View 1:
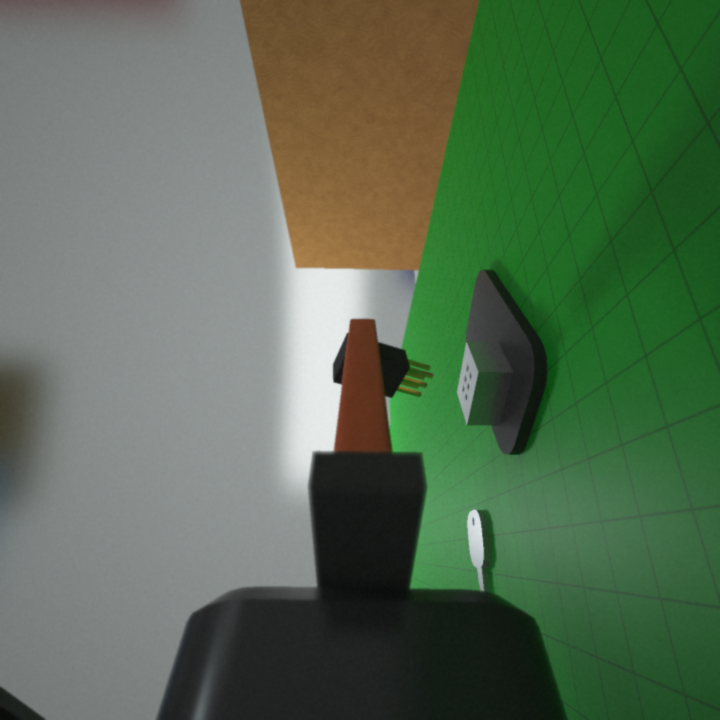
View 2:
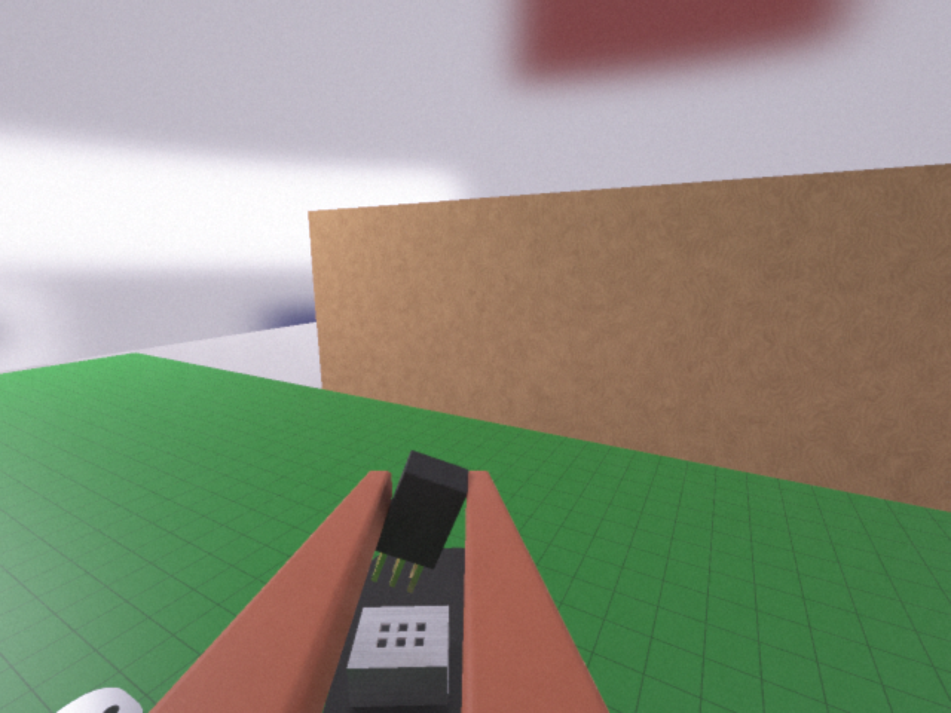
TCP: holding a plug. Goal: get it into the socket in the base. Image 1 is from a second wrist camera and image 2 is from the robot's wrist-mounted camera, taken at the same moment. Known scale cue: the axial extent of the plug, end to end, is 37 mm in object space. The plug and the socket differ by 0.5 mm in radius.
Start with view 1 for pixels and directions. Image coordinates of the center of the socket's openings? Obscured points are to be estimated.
(466, 383)
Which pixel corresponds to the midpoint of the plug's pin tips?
(425, 381)
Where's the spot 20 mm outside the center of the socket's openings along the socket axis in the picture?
(415, 382)
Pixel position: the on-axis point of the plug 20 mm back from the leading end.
(379, 368)
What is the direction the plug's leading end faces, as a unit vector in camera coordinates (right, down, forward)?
[0.92, 0.26, 0.28]
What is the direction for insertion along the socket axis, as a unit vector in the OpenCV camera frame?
[1.00, 0.02, 0.00]
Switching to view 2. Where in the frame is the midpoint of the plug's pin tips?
(393, 577)
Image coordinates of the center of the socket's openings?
(402, 634)
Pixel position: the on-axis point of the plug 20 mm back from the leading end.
(417, 521)
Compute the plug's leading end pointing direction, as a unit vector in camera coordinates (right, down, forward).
[-0.36, 0.88, 0.30]
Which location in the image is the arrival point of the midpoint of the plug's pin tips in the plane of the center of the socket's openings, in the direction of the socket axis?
(396, 624)
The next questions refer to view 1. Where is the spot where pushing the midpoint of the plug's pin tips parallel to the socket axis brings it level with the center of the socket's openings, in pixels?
(464, 382)
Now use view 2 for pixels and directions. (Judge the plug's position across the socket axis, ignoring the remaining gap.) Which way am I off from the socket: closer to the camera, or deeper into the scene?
Deeper into the scene.
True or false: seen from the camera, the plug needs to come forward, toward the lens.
True
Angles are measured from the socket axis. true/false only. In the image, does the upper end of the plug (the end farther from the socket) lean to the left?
false
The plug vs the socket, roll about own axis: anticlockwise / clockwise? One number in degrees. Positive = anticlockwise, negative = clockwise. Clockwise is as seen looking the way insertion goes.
-2
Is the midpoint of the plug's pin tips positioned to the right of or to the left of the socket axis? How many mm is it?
2 mm left
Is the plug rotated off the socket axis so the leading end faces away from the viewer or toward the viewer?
Away
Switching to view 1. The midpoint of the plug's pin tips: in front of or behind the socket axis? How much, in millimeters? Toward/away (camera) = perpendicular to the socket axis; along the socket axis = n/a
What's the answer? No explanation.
4 mm behind
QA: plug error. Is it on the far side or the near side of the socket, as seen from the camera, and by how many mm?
Far side, 4 mm
